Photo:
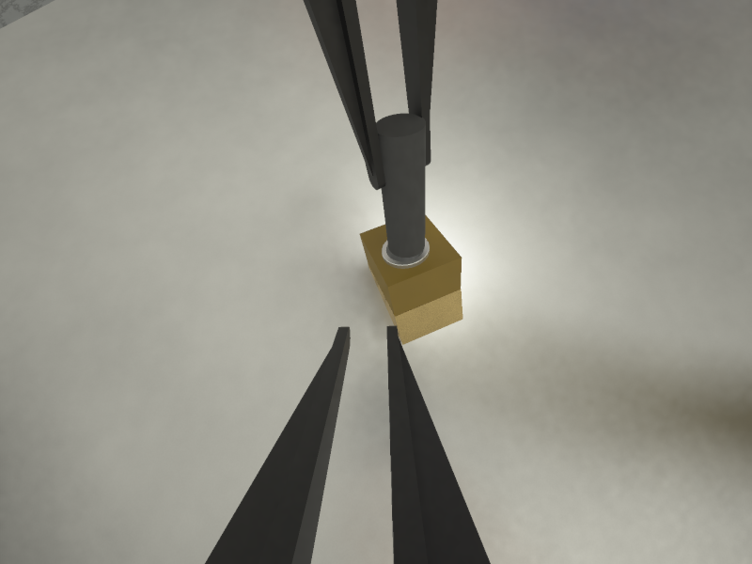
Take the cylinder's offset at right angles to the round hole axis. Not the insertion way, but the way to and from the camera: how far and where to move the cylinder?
2.3 mm farther from the camera
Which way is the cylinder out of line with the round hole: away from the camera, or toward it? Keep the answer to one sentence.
It is out of line toward the camera.
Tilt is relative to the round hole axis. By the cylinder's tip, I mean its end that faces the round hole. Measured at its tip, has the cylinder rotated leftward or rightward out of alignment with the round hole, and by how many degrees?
Leftward, 4°
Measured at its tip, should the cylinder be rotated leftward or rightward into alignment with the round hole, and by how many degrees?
Rightward, 4°
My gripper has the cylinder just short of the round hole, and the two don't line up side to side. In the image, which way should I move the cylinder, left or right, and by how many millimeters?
Left, 1.1 mm
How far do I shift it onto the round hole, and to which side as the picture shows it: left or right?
1.1 mm to the left
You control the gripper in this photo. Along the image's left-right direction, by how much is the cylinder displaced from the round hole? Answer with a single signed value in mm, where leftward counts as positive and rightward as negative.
-1.1 mm
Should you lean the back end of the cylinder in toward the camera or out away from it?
away
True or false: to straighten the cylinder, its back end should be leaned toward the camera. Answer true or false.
false
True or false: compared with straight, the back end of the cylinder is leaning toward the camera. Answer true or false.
true
